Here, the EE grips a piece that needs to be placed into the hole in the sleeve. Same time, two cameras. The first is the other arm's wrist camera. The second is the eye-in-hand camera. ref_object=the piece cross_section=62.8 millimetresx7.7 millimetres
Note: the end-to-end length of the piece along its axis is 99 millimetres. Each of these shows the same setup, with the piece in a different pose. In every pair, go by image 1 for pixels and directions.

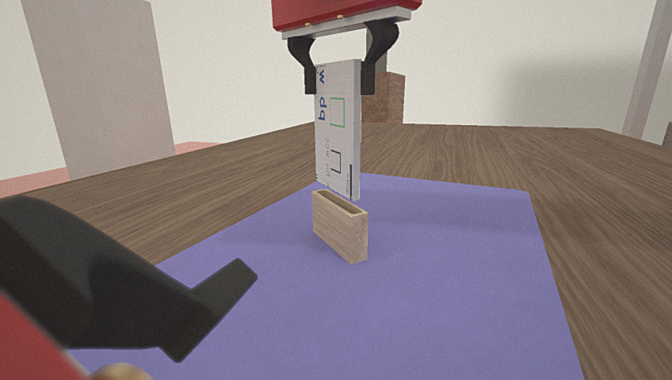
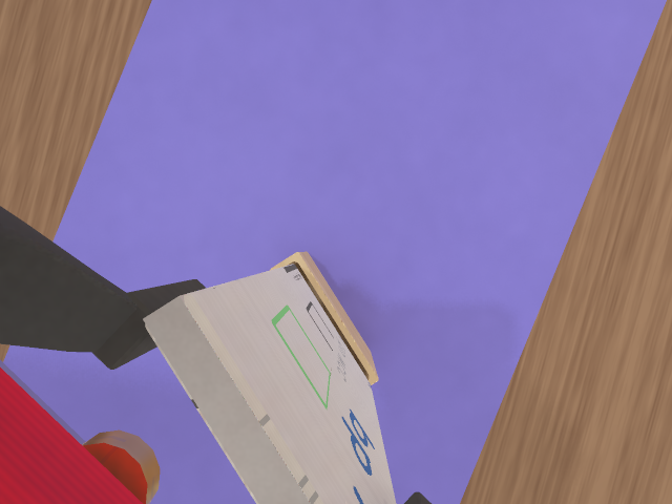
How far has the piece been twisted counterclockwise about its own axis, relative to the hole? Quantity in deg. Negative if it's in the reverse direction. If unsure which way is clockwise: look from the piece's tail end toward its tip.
0
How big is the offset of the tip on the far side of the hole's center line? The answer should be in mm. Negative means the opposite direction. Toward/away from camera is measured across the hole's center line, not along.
-0.6
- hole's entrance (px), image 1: [337, 200]

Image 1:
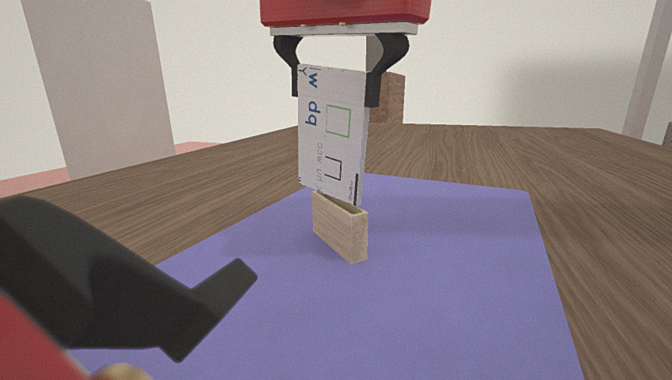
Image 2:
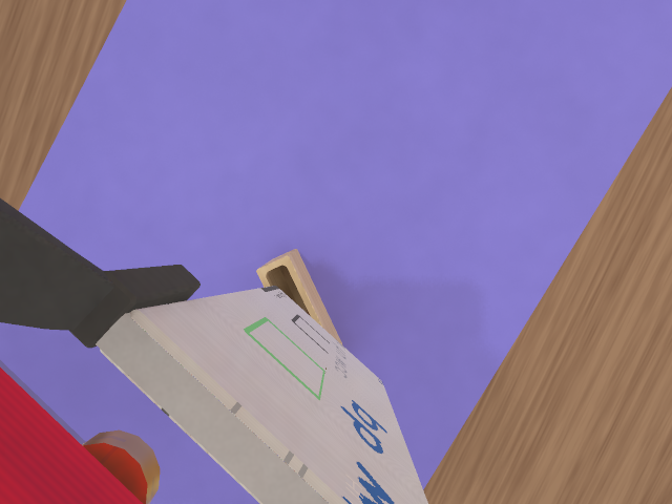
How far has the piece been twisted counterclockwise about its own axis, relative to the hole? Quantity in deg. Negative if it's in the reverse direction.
24
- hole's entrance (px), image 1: [337, 200]

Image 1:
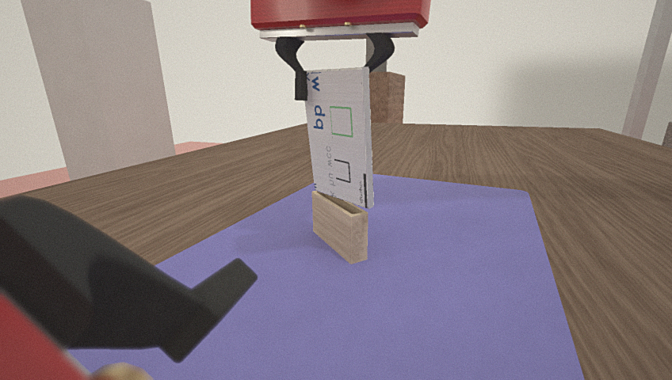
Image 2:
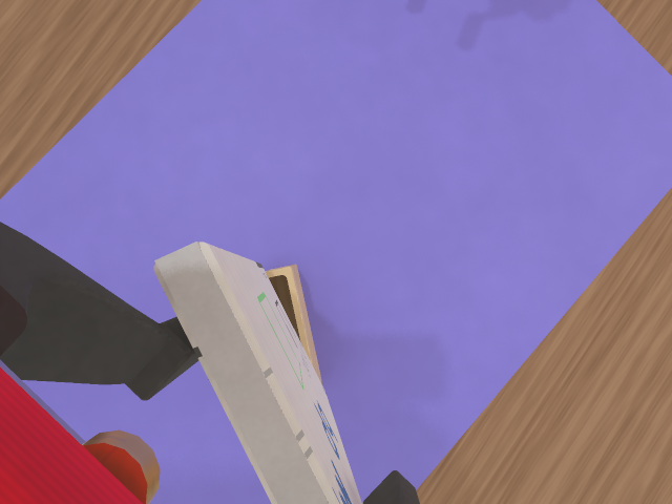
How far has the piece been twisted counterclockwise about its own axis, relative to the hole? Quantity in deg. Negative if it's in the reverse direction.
14
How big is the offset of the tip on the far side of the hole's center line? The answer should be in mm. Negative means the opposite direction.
-7.6
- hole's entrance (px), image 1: [337, 200]

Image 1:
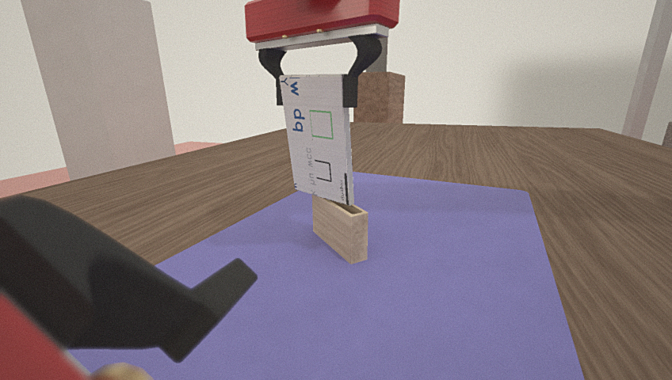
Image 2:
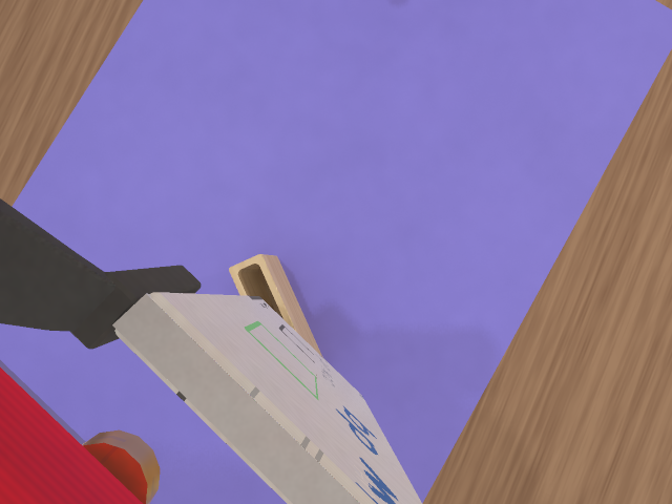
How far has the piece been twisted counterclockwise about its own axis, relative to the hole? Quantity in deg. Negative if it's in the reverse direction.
22
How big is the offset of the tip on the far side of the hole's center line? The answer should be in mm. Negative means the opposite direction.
6.4
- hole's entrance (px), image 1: [337, 200]

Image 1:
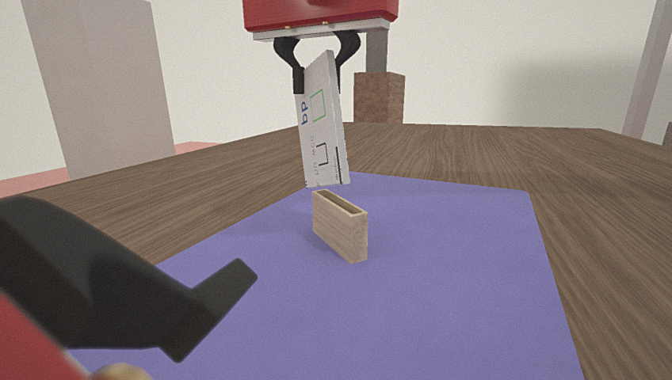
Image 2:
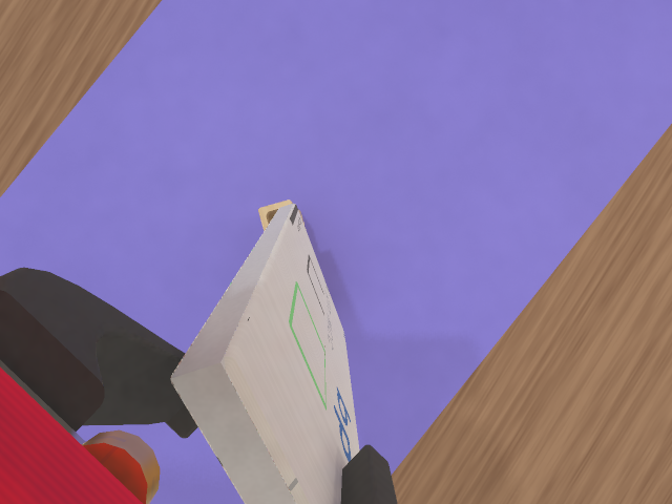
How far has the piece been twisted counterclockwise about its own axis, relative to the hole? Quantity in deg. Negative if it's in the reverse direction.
3
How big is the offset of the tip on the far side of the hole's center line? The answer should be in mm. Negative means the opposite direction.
-3.9
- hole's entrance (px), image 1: [337, 200]
